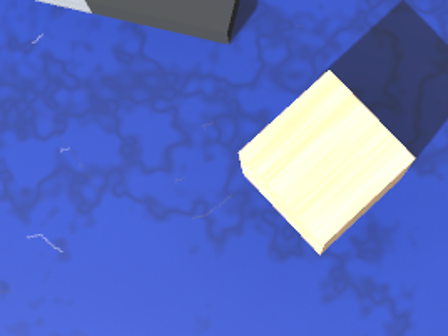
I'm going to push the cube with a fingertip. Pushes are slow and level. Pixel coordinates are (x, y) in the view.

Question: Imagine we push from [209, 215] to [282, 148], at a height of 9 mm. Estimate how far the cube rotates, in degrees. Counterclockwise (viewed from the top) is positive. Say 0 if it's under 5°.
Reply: -39
